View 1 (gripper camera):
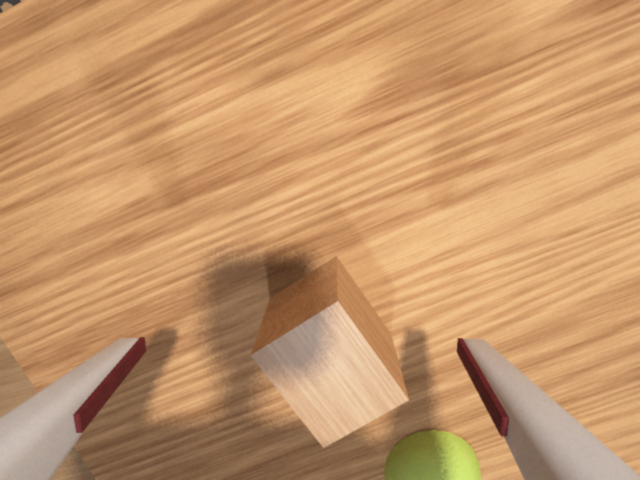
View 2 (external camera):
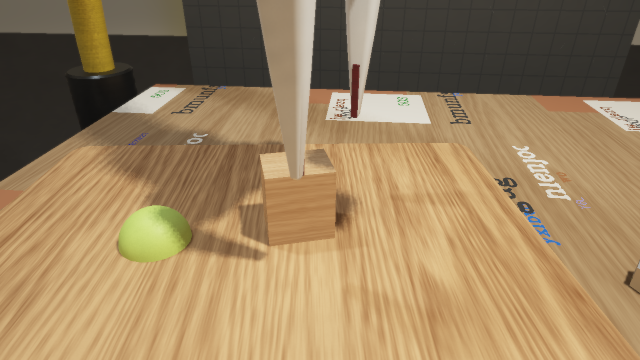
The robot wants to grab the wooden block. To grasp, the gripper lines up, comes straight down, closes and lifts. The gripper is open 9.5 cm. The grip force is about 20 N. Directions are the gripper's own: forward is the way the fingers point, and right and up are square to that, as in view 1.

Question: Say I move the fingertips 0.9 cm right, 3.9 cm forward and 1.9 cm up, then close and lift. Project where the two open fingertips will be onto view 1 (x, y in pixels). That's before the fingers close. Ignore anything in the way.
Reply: (203, 249) and (456, 248)

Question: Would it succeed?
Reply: No

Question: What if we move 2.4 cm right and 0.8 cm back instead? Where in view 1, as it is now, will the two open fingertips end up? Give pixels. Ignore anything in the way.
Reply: (216, 357) and (548, 358)

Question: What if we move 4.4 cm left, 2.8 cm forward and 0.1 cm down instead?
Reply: (58, 309) and (315, 309)

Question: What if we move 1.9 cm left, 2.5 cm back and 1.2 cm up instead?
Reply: (28, 348) and (410, 349)
